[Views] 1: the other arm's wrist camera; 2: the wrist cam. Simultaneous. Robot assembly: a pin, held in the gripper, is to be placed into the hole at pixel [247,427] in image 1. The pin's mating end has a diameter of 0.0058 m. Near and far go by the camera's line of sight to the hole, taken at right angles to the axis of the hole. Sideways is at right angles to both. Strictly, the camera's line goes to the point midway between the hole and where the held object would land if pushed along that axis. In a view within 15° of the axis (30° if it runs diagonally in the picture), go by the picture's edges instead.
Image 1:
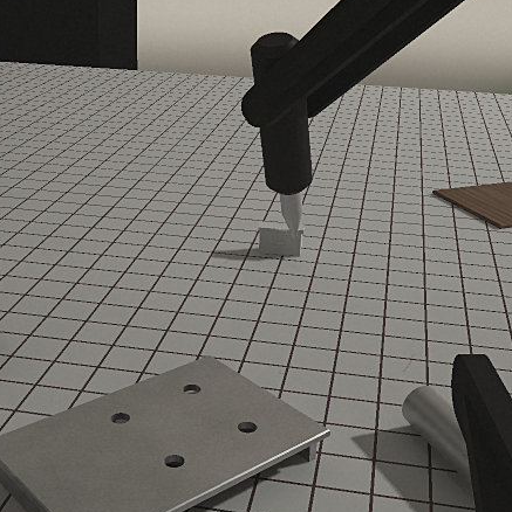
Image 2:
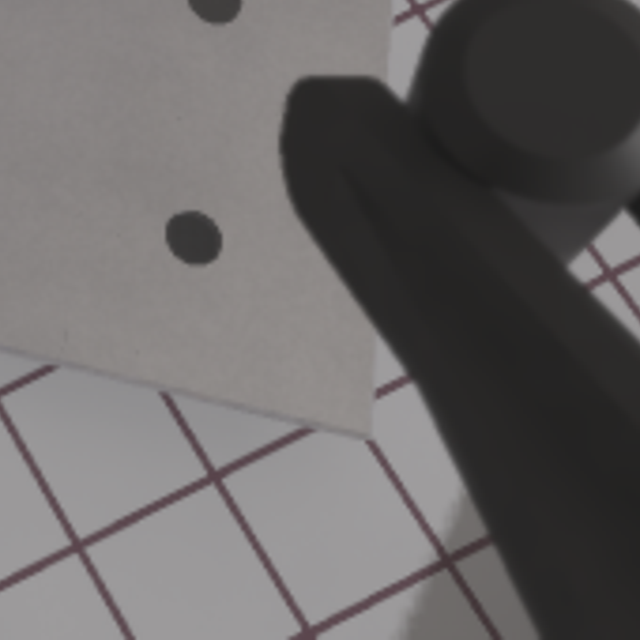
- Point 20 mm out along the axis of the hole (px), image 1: (249, 371)
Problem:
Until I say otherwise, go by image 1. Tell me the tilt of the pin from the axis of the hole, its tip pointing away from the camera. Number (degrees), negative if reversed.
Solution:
+15.2
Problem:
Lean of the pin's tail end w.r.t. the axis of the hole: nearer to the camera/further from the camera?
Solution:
Nearer
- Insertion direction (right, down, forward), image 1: [-0.03, 0.94, 0.33]
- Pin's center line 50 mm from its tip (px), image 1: (278, 73)
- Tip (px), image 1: (294, 237)
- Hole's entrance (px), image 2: (193, 237)
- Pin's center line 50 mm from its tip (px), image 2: (533, 114)
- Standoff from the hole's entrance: 68.4 mm
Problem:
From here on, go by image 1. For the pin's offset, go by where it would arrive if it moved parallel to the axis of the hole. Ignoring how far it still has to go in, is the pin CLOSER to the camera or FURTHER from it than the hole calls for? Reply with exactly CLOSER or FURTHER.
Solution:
CLOSER
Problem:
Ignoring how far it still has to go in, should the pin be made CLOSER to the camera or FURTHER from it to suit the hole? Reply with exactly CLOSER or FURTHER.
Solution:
FURTHER
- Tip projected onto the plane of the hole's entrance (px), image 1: (283, 448)
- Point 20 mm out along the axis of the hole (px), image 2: (250, 198)
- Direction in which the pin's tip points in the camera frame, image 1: [0.12, 0.82, 0.56]
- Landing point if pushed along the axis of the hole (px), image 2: (194, 377)
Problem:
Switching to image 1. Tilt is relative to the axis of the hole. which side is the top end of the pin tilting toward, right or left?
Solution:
left
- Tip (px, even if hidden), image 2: (449, 253)
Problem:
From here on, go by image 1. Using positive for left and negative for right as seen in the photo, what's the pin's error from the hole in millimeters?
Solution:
-11.3 mm
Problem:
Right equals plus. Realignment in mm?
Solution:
-11.3 mm
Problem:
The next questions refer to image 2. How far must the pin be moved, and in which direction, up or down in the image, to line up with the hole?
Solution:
12.0 mm up
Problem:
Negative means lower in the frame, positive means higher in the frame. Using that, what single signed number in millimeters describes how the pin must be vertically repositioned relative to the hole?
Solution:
+12.0 mm
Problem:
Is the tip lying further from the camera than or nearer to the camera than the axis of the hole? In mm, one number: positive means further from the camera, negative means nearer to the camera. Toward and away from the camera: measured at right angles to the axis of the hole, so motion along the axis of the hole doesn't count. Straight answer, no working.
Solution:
-9.2
